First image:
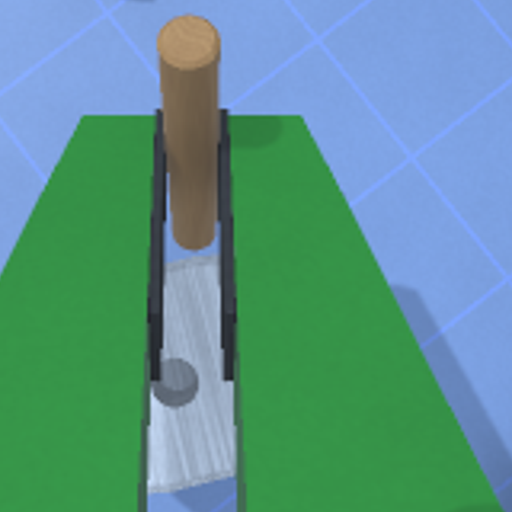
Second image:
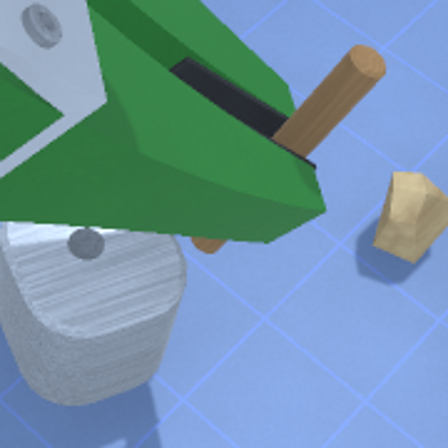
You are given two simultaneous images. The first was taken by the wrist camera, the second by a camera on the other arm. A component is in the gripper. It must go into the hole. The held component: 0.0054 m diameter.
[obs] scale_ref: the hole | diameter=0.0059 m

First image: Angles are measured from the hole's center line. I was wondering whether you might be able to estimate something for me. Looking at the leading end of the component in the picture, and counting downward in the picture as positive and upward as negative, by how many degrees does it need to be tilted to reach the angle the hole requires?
-19.9°

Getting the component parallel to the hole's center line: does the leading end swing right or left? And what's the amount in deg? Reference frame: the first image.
Left, 0.6°

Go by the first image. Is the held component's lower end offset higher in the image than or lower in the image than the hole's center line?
Higher

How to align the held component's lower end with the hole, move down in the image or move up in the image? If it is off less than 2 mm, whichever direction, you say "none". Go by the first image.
Down

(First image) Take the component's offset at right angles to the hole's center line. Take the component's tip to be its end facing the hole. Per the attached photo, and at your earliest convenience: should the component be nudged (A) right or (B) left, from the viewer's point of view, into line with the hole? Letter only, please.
B

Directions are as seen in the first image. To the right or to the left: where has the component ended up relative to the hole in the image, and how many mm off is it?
To the right, 2 mm
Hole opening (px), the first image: [174, 382]
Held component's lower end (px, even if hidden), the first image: [194, 231]
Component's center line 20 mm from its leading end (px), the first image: [192, 158]
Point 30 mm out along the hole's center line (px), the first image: [168, 416]
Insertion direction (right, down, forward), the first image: [0.00, 0.10, 0.99]
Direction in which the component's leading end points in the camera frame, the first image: [0.01, 0.43, 0.90]
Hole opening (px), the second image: [86, 243]
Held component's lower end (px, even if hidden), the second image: [203, 240]
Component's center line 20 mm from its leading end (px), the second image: [271, 166]
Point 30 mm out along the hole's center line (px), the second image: [102, 128]
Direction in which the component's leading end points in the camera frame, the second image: [-0.37, 0.50, 0.78]
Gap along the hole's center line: 1 mm
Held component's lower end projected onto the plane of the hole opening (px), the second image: [202, 245]
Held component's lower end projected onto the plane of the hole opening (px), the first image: [194, 231]
